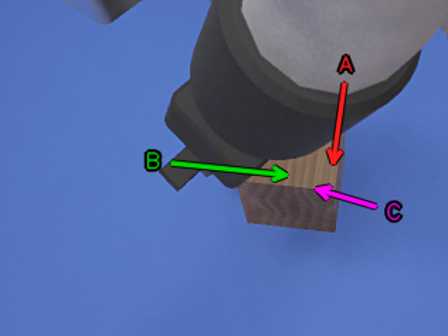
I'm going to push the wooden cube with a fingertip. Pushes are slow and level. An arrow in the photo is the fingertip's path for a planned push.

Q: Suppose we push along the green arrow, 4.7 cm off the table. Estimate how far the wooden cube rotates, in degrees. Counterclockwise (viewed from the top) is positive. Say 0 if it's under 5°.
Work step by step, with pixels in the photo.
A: The push goes from [172, 163] to [285, 175].
In the photo, it goes mostly right.
The center of mass is at [295, 167]. Projected to the push's height, it's at [293, 153].
The push's line passes below the center of mass.
Pushing right, below the center of mass, turns it counterclockwise.
Answer: 40
